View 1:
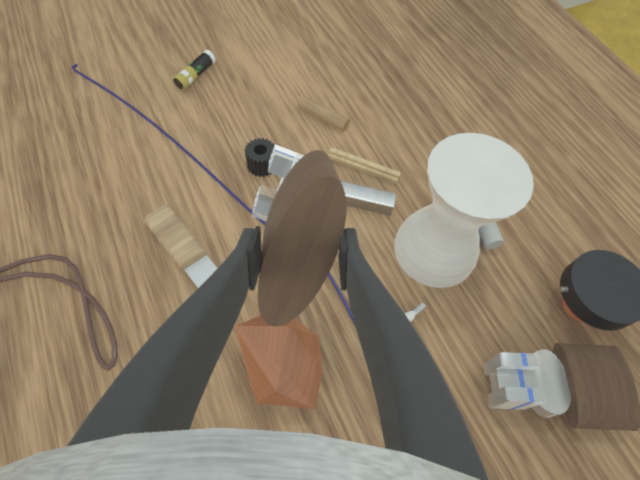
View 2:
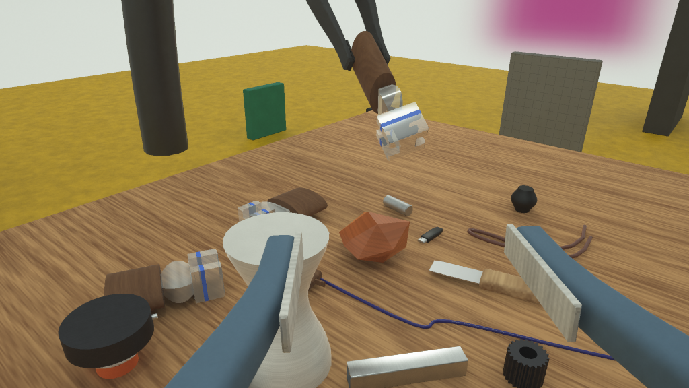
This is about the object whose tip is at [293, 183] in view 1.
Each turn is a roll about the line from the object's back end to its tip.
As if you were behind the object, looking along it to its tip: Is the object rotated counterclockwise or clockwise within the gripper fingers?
Clockwise
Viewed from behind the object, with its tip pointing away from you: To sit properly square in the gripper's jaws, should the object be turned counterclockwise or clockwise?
Counterclockwise
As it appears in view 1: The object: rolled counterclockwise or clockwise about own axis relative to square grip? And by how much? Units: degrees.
Clockwise, 22°
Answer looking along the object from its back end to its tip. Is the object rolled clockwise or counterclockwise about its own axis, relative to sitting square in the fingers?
Clockwise
